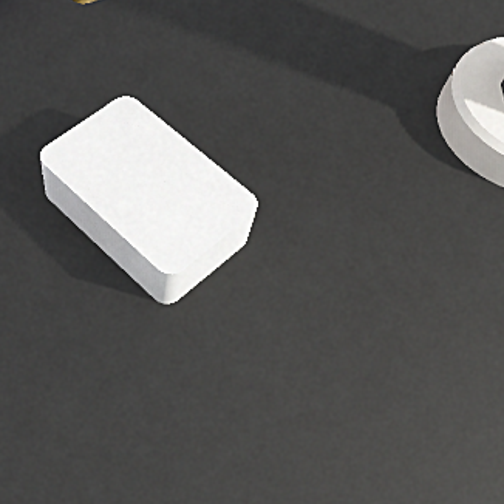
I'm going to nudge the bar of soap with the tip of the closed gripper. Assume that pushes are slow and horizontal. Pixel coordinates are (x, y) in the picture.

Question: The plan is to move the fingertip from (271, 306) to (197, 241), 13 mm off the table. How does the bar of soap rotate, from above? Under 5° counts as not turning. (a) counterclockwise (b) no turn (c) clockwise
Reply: b
